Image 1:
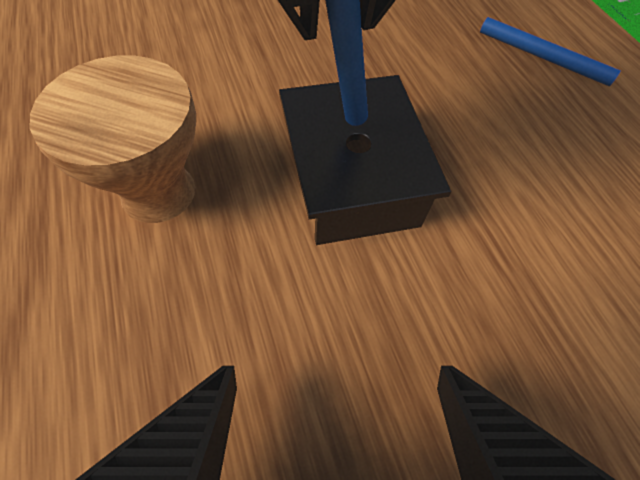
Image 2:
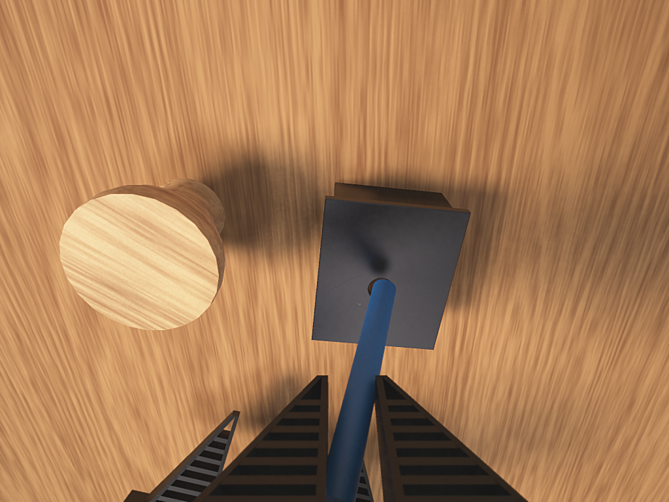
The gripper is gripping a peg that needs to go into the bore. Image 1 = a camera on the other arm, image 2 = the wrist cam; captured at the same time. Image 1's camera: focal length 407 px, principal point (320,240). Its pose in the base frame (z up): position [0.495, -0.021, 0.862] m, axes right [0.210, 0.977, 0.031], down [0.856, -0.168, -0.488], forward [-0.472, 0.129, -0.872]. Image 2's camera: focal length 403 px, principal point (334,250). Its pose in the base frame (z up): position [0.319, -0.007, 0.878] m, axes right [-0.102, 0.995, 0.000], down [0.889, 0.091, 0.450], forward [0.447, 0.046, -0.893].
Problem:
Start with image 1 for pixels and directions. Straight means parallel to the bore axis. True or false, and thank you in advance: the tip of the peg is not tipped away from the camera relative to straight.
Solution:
False

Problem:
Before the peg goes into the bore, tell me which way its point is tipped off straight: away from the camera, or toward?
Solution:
Away

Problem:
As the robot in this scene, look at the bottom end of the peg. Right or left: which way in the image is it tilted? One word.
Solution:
right

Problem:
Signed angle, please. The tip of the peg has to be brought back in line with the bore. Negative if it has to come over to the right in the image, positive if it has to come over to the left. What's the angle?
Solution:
8°

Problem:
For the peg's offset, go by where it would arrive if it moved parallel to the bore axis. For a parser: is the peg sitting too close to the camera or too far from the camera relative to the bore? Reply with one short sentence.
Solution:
It is too far from the camera.

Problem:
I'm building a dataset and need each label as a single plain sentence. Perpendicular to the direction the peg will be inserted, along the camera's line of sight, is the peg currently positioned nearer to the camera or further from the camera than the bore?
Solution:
It is positioned further from the camera.

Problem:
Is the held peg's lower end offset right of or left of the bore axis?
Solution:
left

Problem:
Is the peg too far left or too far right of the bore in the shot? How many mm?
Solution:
Left, 2 mm
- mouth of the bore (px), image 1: (358,142)
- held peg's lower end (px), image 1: (356,115)
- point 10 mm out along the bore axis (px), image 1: (362,122)
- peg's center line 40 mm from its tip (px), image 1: (345,29)
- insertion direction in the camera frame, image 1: [-0.03, 0.49, 0.87]
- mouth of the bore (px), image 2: (380,289)
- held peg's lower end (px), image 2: (384,288)
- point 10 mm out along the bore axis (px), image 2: (383,304)
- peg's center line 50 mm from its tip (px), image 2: (355,415)
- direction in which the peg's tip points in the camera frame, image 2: [0.24, -0.57, 0.78]
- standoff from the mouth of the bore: 8 mm
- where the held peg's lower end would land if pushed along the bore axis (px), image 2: (382,276)
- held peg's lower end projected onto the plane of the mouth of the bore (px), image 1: (354,132)
